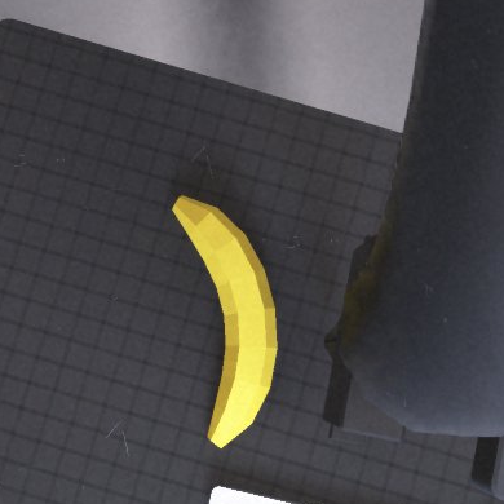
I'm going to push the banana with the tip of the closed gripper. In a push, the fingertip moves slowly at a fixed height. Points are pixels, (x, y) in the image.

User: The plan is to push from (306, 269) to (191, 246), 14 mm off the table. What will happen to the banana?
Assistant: It slides, and turns counterclockwise by about 25° (seen from above).
